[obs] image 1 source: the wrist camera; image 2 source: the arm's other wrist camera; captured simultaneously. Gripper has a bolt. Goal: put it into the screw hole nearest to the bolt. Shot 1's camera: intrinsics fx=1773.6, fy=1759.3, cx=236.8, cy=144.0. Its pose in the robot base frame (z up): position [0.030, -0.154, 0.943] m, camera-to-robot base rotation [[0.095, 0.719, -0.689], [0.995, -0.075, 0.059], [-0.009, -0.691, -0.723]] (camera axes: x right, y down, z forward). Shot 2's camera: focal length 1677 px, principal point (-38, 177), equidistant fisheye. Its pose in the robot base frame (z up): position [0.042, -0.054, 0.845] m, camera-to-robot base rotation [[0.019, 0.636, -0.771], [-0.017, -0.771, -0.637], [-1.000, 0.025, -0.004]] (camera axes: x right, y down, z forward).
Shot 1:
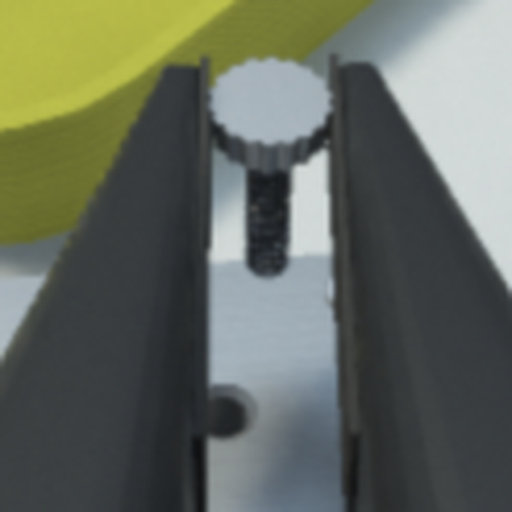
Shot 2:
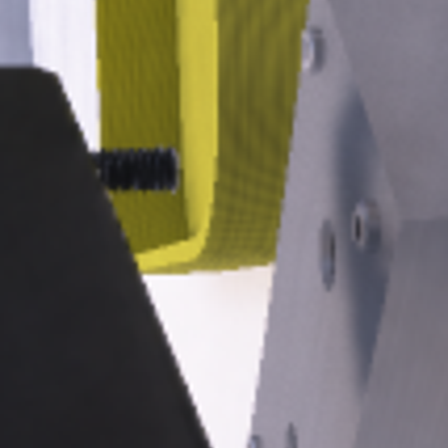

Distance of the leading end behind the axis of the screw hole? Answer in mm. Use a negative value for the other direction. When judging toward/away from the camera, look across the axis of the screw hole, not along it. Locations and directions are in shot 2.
+1.7
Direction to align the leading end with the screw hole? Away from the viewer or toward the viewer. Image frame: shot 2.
toward
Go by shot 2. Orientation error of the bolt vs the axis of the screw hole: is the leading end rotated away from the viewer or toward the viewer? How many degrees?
0 deg
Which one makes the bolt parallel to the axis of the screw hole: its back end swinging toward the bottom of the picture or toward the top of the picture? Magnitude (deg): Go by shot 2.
0 deg
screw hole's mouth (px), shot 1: (223, 411)
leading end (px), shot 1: (267, 262)
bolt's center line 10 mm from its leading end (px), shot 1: (268, 184)
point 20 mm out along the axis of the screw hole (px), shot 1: (219, 267)
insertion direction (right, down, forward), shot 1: [0.01, 0.69, 0.72]
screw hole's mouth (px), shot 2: (327, 254)
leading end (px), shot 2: (175, 169)
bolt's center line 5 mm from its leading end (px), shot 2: (116, 170)
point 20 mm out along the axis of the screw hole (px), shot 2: (93, 261)
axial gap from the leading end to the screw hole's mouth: 12.7 mm
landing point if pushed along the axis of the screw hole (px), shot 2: (320, 165)
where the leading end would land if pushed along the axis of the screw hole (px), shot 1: (266, 351)
